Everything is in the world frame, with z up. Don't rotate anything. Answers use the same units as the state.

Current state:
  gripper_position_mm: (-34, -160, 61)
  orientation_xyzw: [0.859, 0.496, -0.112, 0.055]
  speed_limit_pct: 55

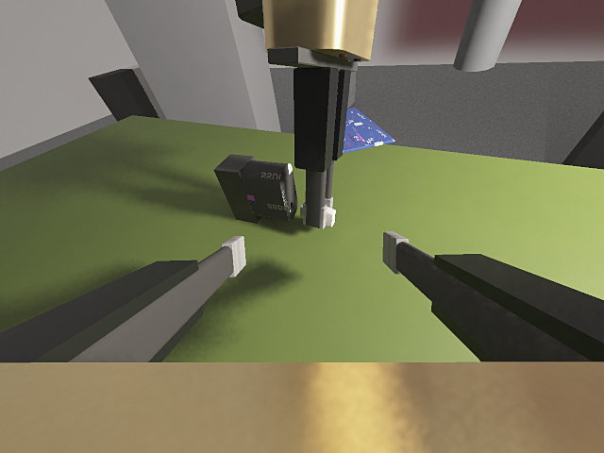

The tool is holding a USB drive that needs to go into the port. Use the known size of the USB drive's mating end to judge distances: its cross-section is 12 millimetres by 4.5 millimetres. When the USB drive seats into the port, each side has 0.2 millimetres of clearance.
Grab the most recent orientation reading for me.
[0.859, 0.496, -0.112, 0.055]

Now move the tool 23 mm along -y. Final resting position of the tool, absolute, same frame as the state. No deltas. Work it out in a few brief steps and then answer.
Now at (-34, -160, 61)
Move by (0, -23, 0)
x: -34 + 0 = -34
y: -160 - 23 = -183
z: 61 + 0 = 61
Answer: (-34, -183, 61)
